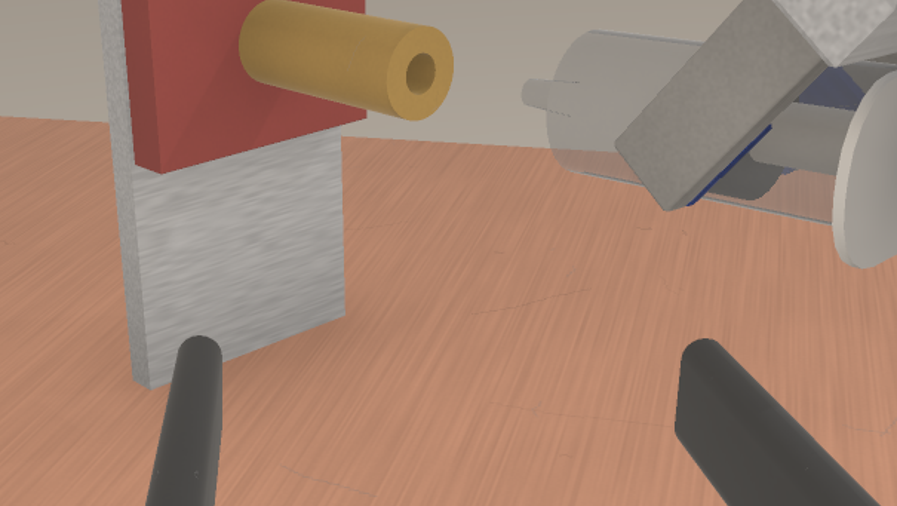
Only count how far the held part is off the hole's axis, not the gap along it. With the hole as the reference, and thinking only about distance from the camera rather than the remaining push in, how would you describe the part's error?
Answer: Closer to the camera than the target
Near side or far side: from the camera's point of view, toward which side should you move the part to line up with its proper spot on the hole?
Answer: Far side
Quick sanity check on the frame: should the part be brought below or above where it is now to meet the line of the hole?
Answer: Below
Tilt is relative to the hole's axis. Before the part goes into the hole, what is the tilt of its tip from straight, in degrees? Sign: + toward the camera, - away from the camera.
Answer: +3°
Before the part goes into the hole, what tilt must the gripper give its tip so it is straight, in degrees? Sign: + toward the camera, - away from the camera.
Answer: -3°
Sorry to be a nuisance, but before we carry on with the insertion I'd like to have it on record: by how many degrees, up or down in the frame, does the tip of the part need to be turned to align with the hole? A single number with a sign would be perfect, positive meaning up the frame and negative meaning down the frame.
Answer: +2°
